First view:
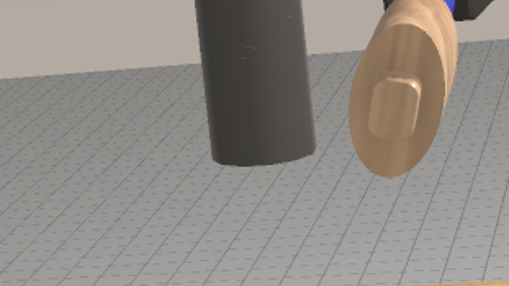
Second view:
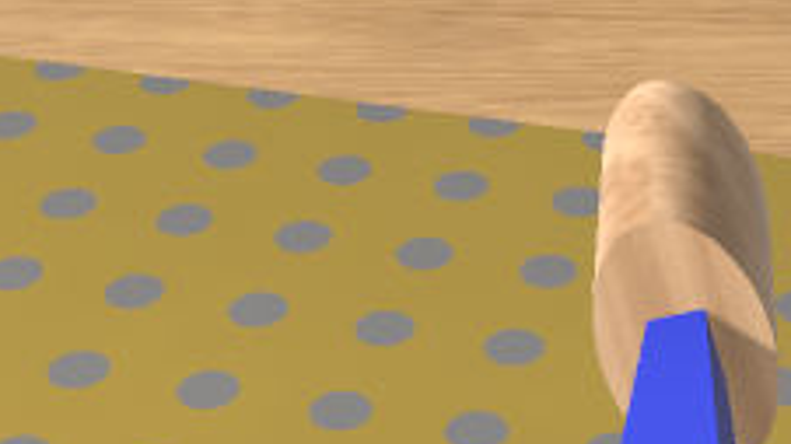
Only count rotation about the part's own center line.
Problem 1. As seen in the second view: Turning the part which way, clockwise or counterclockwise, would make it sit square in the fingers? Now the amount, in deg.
Clockwise, 16°
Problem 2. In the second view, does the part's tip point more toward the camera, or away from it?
Away
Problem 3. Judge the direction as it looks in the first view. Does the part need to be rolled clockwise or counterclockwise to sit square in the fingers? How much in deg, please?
Counterclockwise, 16°
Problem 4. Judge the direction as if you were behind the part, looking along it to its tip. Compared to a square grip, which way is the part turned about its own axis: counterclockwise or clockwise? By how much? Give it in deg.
Counterclockwise, 16°
